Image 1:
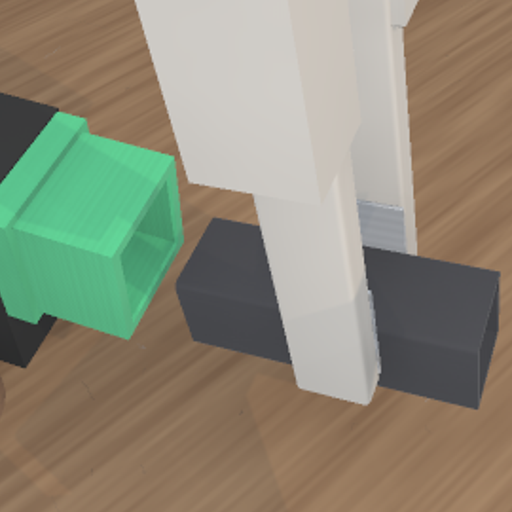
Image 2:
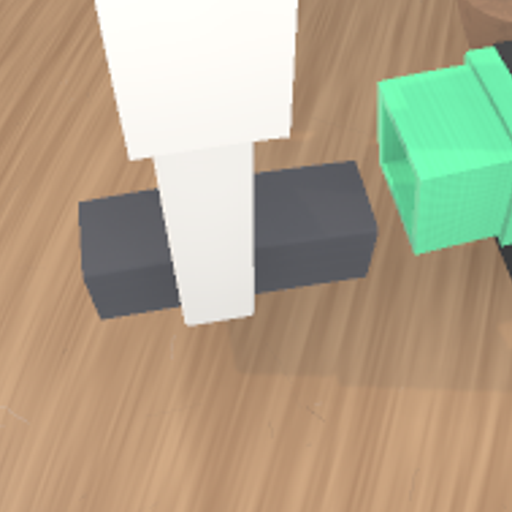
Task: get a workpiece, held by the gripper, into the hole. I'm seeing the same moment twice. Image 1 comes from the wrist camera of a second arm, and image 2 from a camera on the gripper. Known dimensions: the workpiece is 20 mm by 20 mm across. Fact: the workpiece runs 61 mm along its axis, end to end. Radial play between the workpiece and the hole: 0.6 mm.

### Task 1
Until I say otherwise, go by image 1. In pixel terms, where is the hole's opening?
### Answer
(151, 248)
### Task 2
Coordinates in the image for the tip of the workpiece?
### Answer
(204, 279)
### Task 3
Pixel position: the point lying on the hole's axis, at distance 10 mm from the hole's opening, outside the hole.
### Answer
(196, 261)
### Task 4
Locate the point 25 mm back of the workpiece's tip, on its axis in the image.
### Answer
(313, 302)
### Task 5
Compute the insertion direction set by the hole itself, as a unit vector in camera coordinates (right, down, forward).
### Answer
[-0.95, -0.25, 0.21]
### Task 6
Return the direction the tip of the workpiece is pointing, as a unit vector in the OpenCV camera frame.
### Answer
[-0.93, -0.15, 0.33]
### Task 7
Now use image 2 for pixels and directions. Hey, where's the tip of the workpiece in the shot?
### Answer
(360, 219)
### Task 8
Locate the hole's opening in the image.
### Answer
(397, 169)
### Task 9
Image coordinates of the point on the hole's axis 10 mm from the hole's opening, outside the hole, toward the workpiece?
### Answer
(353, 180)
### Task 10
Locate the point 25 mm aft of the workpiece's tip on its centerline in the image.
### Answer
(251, 235)
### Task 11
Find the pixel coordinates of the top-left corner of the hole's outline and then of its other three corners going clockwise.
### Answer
(382, 102), (414, 177), (410, 235), (382, 163)
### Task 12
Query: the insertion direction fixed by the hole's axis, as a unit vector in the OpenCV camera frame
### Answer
[0.97, -0.25, -0.06]
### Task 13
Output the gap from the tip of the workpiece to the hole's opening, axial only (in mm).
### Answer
9.7
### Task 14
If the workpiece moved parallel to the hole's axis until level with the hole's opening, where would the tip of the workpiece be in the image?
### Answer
(401, 209)
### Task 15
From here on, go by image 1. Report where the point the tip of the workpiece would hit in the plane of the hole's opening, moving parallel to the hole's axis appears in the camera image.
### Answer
(163, 266)
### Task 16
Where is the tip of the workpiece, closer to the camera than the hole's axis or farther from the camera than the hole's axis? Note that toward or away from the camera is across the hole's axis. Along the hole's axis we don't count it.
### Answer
Farther
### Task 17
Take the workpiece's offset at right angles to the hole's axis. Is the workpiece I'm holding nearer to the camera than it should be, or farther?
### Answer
It's farther than it should be.
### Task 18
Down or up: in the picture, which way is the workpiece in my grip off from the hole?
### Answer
down
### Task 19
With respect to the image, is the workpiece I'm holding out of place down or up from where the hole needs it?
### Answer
down
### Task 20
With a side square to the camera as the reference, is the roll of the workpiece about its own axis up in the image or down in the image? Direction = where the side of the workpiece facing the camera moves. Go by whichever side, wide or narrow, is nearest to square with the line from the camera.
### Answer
Up
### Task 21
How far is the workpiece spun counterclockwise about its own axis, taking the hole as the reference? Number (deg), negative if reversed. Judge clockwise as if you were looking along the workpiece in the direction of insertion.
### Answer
0
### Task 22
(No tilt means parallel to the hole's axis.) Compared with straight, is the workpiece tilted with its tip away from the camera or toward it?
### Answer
It's tilted with its tip away from the camera.
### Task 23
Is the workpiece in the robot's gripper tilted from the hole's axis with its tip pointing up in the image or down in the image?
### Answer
Down
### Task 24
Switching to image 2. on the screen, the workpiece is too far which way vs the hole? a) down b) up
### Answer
a
